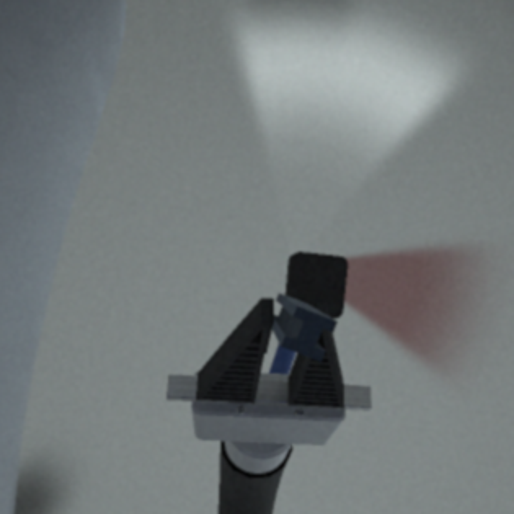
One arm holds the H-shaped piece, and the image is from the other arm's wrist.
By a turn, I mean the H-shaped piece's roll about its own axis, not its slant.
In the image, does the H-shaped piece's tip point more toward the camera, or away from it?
Toward

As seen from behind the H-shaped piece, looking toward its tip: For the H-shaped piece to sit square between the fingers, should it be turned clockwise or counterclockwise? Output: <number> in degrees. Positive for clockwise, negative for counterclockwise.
+16

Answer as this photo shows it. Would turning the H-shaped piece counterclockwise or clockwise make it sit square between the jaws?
Counterclockwise
